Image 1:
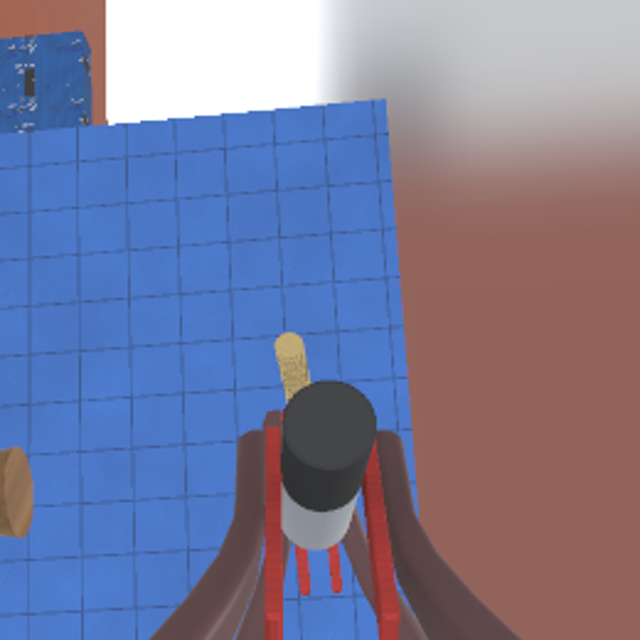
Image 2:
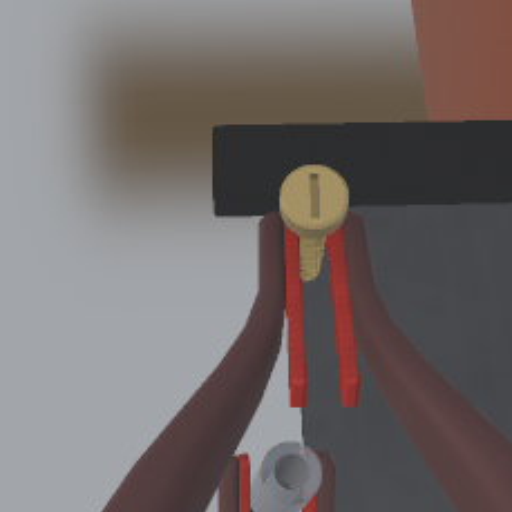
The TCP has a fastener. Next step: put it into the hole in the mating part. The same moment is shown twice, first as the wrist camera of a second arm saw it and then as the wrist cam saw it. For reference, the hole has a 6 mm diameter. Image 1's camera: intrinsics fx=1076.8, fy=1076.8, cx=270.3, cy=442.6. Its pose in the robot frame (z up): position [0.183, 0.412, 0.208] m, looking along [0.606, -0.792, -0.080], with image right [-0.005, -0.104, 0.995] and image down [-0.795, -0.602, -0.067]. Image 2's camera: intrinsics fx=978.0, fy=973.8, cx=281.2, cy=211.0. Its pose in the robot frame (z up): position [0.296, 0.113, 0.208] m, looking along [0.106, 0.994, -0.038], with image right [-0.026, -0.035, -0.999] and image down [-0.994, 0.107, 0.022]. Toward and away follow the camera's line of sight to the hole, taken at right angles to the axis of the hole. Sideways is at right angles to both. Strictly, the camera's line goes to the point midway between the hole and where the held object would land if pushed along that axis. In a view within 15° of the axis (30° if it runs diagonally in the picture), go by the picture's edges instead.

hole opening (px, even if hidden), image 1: (314,515)
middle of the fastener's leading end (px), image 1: (288,344)
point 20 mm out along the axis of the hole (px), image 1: (310,544)
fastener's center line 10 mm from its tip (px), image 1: (294,372)
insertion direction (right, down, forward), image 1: [0.00, -0.30, -0.95]
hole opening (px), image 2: (291,471)
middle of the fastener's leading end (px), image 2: (305,267)
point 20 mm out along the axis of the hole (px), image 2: (309,445)
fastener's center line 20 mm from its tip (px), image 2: (310,231)
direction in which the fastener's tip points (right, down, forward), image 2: [-0.01, 0.33, 0.94]
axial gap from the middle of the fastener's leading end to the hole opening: 0.012 m
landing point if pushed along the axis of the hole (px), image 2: (296,292)
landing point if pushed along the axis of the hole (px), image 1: (289,315)
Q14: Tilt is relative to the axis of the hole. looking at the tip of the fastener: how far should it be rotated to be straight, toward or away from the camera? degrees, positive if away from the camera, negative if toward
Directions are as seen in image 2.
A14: -9°
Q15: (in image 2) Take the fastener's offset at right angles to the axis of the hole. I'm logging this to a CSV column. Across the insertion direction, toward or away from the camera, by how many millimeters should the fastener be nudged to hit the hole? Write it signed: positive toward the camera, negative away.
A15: 30
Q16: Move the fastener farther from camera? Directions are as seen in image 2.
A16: No
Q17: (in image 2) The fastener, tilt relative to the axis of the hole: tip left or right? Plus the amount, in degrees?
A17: right, 3 degrees
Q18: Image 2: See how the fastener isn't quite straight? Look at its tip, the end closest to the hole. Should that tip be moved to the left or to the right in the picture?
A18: Left
